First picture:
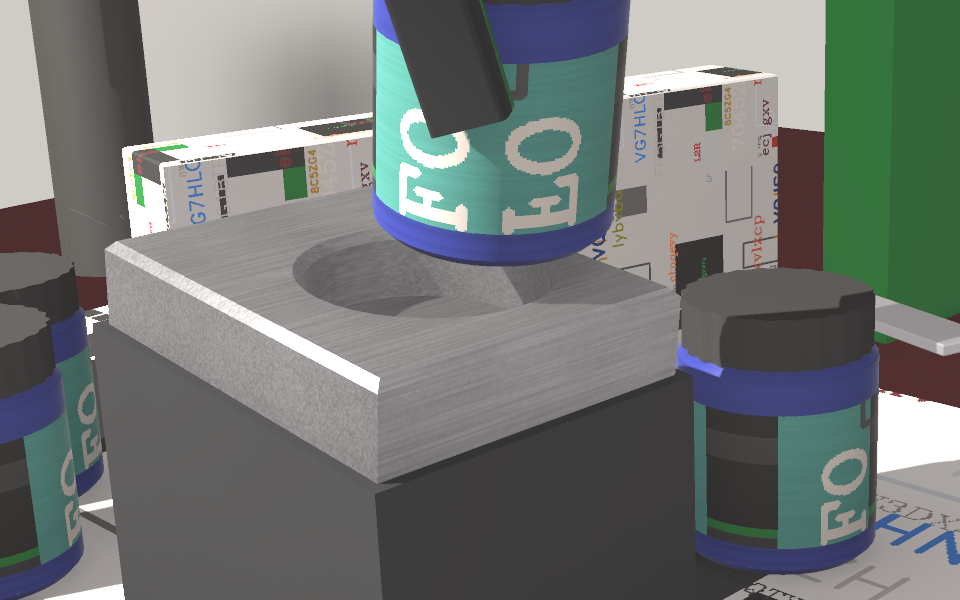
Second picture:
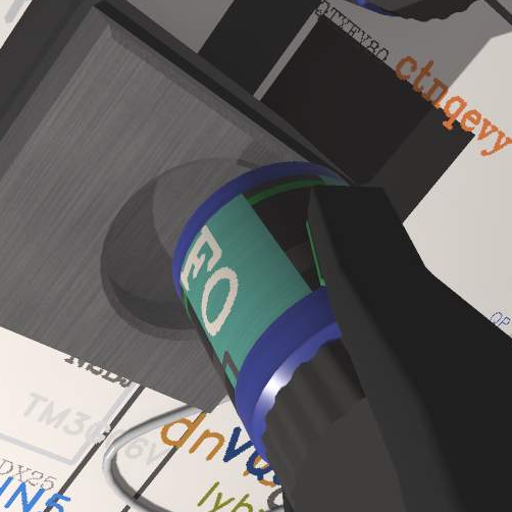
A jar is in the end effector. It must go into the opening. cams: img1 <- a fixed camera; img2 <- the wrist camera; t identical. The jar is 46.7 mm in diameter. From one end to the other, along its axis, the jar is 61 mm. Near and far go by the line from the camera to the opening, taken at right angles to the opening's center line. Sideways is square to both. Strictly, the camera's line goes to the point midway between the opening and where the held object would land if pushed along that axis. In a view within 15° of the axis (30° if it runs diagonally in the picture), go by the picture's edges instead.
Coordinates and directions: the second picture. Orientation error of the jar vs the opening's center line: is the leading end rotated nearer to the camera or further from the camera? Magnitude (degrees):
nearer, 6 degrees
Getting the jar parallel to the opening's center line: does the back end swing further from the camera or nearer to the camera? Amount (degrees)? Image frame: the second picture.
nearer, 6 degrees
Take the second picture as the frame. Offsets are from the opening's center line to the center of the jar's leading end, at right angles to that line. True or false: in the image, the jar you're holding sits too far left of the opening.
False
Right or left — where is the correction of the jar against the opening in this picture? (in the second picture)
Left
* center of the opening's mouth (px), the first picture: (426, 268)
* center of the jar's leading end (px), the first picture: (492, 217)
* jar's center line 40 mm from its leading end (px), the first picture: (500, 18)
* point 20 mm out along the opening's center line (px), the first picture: (428, 169)
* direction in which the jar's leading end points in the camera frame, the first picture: [-0.03, 0.89, 0.46]
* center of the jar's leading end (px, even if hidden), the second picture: (264, 243)
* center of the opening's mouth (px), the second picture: (204, 255)
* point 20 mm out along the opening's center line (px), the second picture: (232, 300)
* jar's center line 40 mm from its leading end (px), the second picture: (347, 364)
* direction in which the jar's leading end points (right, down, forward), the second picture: [-0.31, -0.57, 0.76]
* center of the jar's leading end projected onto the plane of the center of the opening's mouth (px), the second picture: (249, 225)
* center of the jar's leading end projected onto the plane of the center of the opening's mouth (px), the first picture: (491, 262)
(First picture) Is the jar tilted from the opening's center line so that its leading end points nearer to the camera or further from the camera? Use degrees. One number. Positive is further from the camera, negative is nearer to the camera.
7
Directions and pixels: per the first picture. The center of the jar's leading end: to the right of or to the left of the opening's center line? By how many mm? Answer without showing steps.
right, 12.6 mm
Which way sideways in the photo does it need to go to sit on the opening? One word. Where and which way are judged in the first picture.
left
